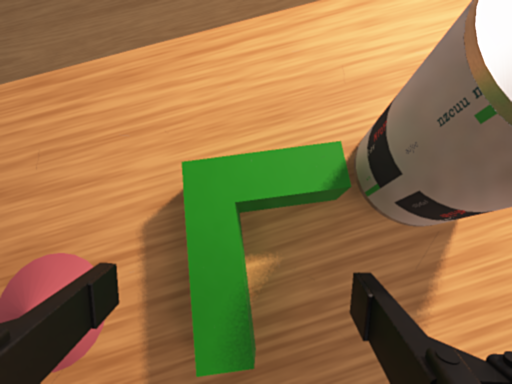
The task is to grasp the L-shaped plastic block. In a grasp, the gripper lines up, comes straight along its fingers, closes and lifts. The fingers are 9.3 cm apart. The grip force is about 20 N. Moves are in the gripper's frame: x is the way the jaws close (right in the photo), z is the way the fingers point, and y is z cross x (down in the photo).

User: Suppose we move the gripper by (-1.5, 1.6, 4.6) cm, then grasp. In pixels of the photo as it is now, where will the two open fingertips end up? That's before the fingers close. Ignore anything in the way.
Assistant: (135, 267) and (297, 273)

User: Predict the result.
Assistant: It's held firmly, and lifts cleanly.
